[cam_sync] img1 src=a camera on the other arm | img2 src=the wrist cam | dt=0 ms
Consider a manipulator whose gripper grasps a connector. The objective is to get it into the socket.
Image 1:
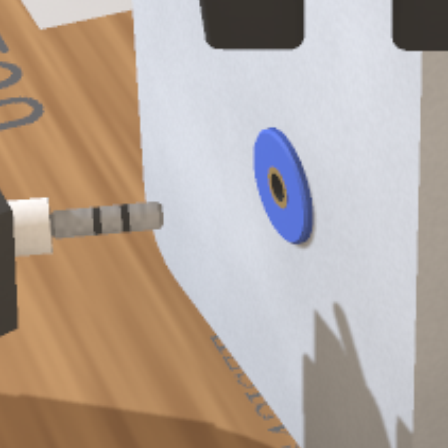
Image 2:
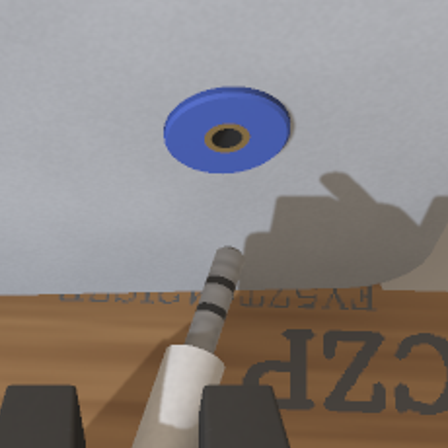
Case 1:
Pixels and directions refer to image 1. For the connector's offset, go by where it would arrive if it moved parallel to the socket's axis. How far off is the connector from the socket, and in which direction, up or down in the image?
0.8 mm up
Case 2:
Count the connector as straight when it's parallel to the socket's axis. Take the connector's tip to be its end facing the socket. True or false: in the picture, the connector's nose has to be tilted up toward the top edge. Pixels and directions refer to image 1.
True
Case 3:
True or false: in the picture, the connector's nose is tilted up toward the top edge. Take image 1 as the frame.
False
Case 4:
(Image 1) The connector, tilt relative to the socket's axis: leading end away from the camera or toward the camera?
Toward
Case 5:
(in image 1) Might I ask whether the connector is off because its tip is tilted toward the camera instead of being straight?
Yes
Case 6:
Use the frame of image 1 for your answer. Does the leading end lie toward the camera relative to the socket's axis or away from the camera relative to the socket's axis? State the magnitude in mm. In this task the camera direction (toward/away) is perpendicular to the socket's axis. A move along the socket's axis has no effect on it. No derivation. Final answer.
Toward, 0.7 mm
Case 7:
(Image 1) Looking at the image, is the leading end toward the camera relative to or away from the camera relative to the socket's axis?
Toward
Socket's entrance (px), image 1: (277, 187)
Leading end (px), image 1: (162, 214)
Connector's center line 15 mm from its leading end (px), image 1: (42, 225)
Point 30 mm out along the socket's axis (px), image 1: (58, 252)
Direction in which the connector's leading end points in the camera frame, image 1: [0.99, -0.08, 0.10]
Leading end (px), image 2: (231, 252)
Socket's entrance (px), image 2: (227, 138)
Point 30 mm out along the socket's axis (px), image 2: (234, 368)
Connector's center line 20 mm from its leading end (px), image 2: (178, 407)
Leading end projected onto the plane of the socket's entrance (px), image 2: (228, 132)
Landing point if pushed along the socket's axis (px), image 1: (277, 181)
